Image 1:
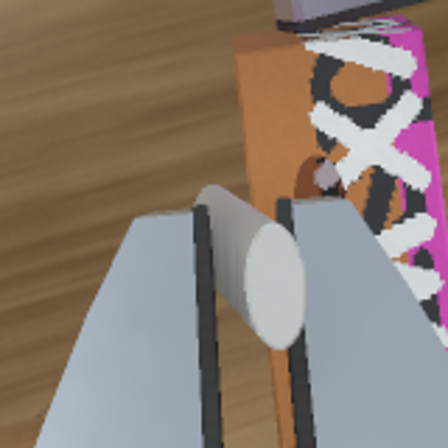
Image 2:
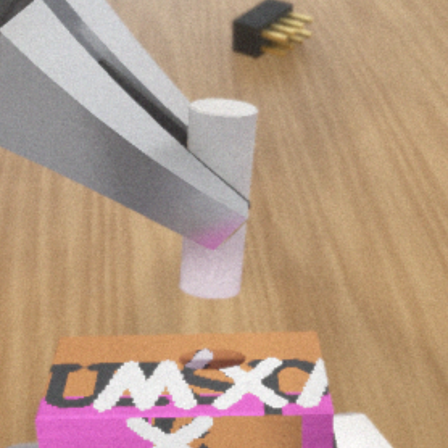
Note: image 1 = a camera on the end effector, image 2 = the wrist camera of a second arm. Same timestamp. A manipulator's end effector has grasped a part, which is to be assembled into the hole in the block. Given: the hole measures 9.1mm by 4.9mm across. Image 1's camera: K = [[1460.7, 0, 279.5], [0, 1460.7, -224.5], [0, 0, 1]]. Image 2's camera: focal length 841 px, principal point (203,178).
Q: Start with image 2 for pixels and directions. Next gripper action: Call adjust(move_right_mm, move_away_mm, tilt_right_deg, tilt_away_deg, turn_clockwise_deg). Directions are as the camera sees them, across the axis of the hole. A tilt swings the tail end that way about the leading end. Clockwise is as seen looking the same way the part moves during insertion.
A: adjust(0.1, -9.9, -5, 9, -3)
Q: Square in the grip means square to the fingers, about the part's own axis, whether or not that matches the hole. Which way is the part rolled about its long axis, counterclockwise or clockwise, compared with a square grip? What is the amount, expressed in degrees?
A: 0°
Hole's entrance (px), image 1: (320,204)
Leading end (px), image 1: (214,233)
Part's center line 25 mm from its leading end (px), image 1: (265,277)
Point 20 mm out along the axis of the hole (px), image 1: (338,258)
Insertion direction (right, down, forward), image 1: [-0.04, 0.07, 1.00]
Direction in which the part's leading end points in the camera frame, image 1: [-0.19, 0.18, 0.97]
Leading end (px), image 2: (209,289)
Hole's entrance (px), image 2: (212,359)
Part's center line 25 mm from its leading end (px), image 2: (221,136)
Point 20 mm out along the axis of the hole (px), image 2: (208,225)
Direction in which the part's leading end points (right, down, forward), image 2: [-0.05, 0.85, 0.53]
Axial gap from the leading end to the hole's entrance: 5 mm
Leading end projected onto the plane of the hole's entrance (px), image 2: (210,319)
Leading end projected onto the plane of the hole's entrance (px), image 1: (215,220)
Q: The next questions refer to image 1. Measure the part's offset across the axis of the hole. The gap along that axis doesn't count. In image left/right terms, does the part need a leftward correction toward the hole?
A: No
